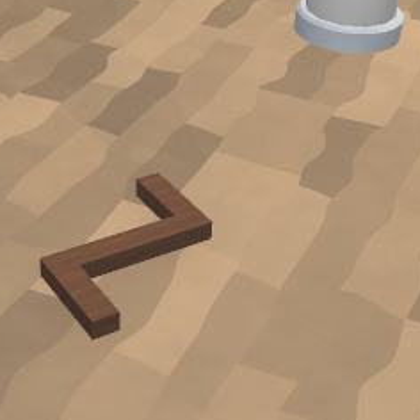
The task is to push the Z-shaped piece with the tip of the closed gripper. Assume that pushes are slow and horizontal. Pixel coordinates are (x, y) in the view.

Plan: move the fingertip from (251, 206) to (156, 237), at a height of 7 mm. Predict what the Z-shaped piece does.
It slides along with almost no turn.
